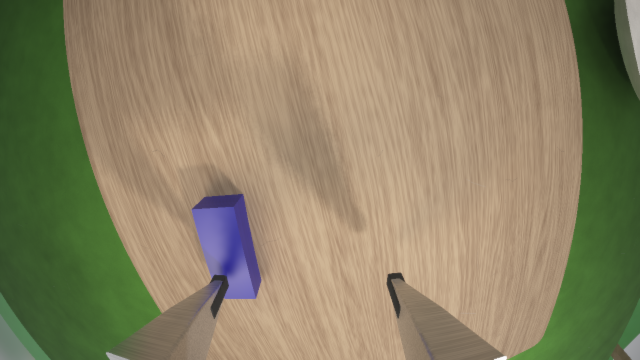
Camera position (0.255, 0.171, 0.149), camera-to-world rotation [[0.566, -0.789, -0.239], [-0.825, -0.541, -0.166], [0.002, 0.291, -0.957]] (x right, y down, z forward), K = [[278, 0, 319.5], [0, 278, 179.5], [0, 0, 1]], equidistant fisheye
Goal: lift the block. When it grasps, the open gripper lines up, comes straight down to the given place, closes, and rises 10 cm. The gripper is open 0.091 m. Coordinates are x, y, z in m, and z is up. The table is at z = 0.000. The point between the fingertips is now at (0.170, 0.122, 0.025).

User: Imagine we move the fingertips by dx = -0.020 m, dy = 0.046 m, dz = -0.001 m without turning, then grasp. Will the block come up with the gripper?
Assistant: No

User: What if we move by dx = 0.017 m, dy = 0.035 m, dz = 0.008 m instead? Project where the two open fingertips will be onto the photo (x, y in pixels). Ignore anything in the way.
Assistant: (181, 235) and (359, 235)
